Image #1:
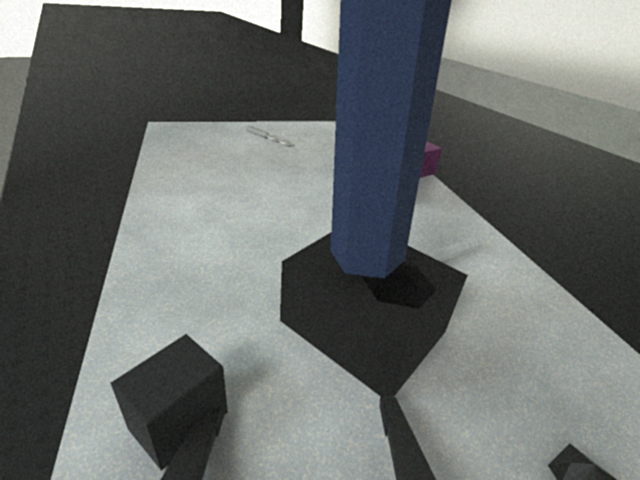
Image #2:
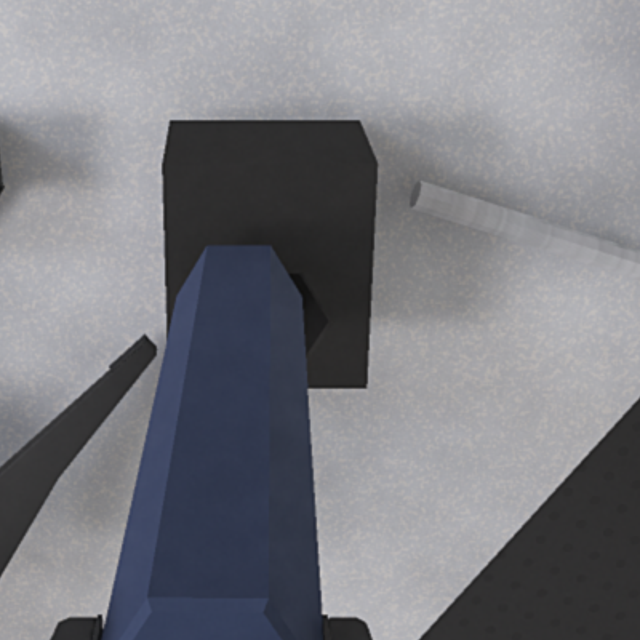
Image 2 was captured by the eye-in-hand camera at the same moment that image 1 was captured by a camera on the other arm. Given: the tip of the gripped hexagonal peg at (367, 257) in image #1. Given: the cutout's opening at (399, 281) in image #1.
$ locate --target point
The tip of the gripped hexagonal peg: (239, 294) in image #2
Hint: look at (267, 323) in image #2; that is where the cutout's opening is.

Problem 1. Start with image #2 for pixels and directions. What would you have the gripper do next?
Tilt the gripped hexagonal peg's rear end 2 degrees to the right and 3 degrees away from the viewer, pivoting on its leading end. Move the gripped hexagonal peg 6.9 mm to the right and 13.8 mm away from the viewer. Then slide it straight in.
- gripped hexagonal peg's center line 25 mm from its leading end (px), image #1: (372, 205)
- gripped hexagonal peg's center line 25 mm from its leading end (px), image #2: (236, 337)
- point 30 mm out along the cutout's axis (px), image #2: (272, 382)
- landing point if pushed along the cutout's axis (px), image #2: (238, 278)
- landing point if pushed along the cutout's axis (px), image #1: (363, 274)
